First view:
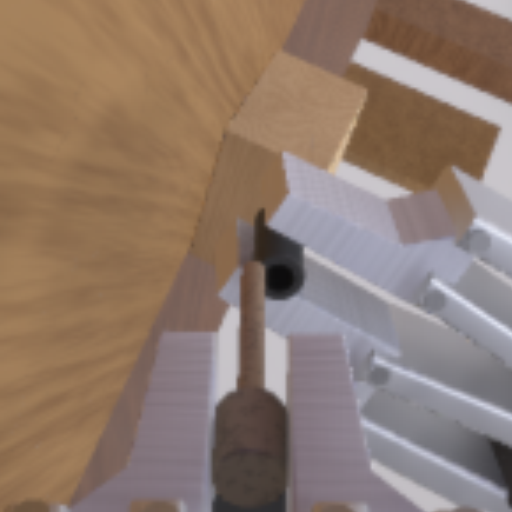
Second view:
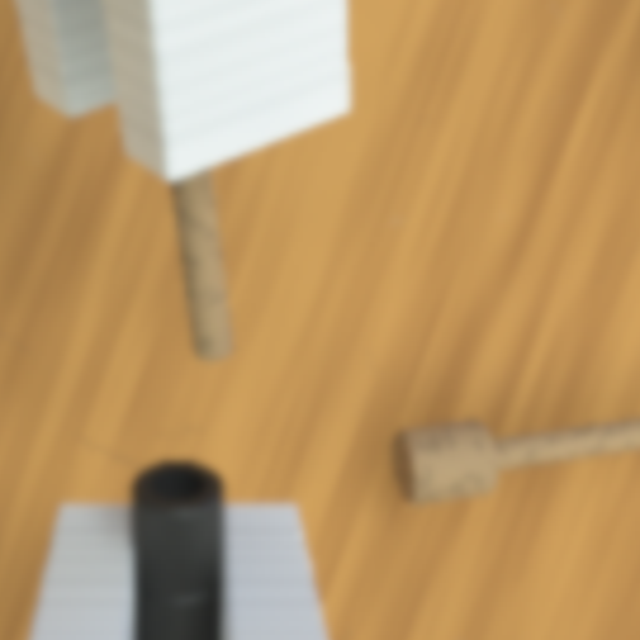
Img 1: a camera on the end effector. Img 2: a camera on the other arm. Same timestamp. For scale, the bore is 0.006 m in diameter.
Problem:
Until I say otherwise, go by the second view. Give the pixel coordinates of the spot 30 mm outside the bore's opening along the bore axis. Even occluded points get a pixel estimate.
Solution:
(178, 223)

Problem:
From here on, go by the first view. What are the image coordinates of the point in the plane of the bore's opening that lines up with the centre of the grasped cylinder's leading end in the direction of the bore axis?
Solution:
(254, 241)

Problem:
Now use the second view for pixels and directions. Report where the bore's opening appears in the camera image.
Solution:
(178, 484)

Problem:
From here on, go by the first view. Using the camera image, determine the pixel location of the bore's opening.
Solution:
(278, 278)

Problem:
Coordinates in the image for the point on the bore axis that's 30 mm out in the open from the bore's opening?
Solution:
(280, 368)

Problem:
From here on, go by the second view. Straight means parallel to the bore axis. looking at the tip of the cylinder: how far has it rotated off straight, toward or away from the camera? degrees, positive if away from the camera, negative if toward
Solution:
+5°

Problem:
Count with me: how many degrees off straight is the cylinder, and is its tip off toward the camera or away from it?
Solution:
5 degrees, away from the camera.

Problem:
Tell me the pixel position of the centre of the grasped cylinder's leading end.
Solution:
(213, 349)

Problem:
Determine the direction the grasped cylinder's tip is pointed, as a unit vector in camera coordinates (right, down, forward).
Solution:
[0.12, 0.92, 0.38]

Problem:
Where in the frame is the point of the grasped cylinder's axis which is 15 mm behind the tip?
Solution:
(197, 229)

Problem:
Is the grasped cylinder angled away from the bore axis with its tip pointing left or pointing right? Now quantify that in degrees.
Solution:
7 degrees right

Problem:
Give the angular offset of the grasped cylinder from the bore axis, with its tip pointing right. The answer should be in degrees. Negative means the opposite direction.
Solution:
7

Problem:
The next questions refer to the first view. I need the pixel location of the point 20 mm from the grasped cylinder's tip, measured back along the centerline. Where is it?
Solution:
(252, 347)

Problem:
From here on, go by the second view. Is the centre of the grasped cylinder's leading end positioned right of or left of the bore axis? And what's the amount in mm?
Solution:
4 mm right

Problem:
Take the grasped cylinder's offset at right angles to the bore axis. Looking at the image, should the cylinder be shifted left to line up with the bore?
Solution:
Yes

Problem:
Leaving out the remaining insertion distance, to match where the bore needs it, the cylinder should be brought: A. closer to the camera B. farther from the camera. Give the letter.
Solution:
A

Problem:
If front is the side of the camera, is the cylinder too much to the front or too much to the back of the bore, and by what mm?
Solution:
Too much to the back, 8 mm.

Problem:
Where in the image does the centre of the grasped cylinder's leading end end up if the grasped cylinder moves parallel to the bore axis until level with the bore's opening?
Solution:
(212, 441)

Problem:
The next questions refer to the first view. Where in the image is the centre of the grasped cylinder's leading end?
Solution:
(253, 271)
